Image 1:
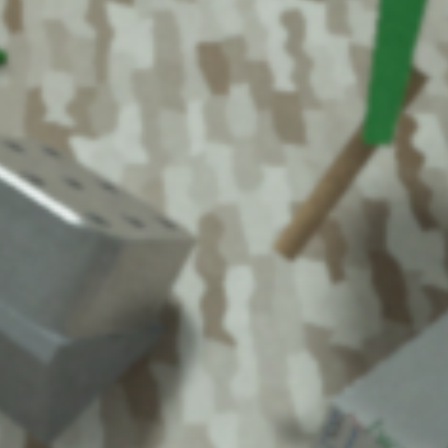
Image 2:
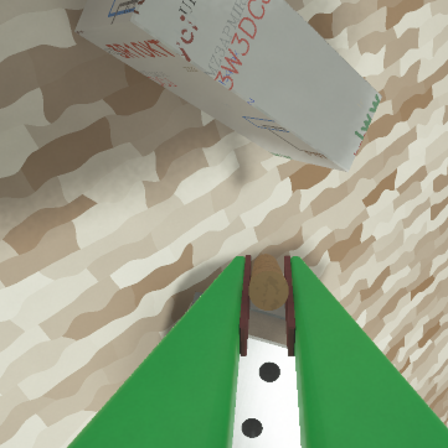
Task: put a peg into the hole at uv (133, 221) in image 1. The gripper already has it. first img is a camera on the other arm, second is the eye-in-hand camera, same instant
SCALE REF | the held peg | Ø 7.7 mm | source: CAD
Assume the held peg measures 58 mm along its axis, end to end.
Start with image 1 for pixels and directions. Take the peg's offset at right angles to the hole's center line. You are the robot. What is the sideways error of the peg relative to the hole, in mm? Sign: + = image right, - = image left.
+41 mm
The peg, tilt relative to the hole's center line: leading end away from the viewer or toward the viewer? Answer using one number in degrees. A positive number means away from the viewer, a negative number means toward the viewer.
1
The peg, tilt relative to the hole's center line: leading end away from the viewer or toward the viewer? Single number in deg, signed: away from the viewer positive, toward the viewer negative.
1
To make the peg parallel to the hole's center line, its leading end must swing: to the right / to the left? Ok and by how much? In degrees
Right, 6 degrees
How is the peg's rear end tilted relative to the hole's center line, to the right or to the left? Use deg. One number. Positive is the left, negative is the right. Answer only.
-6
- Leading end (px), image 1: (282, 254)
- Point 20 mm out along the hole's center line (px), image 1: (166, 156)
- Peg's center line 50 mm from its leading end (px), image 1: (398, 95)
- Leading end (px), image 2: (265, 265)
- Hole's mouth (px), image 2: (269, 372)
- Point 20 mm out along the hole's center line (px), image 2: (269, 399)
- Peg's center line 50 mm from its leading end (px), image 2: (268, 285)
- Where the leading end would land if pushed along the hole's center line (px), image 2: (266, 259)
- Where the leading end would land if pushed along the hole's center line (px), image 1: (261, 290)
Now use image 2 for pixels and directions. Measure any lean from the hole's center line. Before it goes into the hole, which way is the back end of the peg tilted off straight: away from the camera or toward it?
The back end is tilted 6° toward the camera.
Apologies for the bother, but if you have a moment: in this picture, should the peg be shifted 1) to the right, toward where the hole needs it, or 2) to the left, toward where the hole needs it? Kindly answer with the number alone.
1
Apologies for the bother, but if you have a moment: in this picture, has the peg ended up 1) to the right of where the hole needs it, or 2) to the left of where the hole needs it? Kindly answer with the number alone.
2
